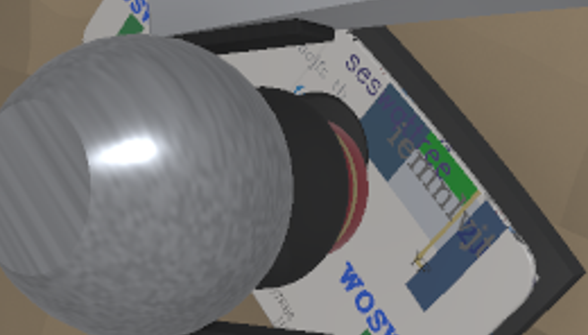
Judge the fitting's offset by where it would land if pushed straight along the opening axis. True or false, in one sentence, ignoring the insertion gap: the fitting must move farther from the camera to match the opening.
True, it must move farther from the camera.
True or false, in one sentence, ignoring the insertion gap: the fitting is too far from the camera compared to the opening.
False, it is not too far from the camera.
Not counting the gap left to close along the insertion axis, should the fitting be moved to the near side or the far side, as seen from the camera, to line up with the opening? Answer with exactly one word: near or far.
far
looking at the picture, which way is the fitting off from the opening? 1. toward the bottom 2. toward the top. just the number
1
